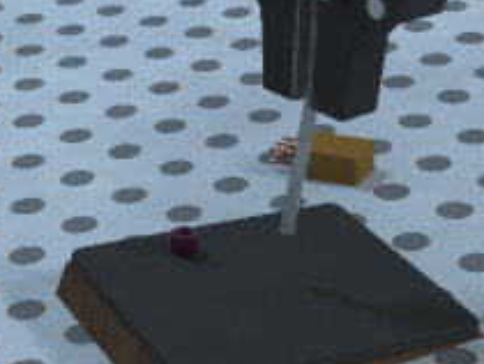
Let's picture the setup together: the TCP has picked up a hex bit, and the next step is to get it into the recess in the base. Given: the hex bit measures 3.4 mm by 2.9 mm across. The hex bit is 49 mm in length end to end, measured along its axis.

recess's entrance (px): (184, 231)
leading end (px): (286, 233)
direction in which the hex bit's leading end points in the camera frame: [-0.14, 0.89, 0.43]
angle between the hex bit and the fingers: 8°
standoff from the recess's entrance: 0.59 cm
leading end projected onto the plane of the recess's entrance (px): (285, 256)
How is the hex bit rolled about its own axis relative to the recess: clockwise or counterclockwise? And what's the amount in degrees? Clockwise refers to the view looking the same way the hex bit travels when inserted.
Can't tell exactly from this view: probably between 41° clockwise and 29° counterclockwise. I'd look again from closer, or from another side.
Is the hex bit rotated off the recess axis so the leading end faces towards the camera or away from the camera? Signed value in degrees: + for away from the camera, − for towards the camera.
-2
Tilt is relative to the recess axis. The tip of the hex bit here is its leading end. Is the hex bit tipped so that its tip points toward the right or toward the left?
Its tip points toward the left.
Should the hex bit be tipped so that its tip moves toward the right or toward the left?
Its tip should move toward the right.
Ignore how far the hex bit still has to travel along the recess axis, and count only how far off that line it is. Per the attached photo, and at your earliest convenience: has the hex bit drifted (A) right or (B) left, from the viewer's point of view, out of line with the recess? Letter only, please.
A
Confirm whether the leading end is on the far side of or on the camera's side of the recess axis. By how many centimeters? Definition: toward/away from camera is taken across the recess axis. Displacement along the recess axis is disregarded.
camera's side, 1.11 cm
